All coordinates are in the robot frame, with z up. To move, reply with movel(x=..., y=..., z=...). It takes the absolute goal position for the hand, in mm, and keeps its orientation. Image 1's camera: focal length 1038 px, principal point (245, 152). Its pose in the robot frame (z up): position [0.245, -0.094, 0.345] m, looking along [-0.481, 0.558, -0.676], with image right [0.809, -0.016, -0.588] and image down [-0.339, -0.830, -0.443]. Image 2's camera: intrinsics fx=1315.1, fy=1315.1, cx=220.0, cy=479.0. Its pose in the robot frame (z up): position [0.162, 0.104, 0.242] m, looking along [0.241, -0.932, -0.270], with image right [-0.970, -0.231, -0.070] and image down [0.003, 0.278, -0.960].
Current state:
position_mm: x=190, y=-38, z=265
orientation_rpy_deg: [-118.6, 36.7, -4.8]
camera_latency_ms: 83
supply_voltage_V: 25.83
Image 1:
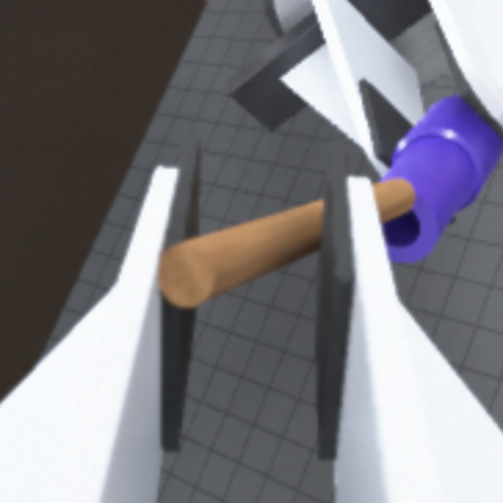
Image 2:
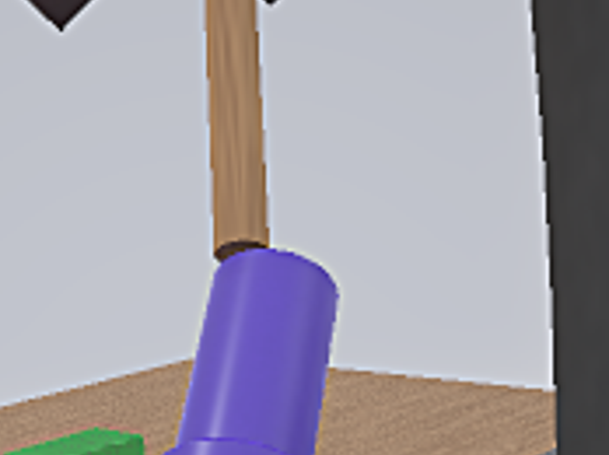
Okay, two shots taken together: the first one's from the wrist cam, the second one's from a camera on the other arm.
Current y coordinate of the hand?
-38 mm
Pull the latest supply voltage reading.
25.83 V
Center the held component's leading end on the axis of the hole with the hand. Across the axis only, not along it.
movel(x=187, y=-41, z=262)
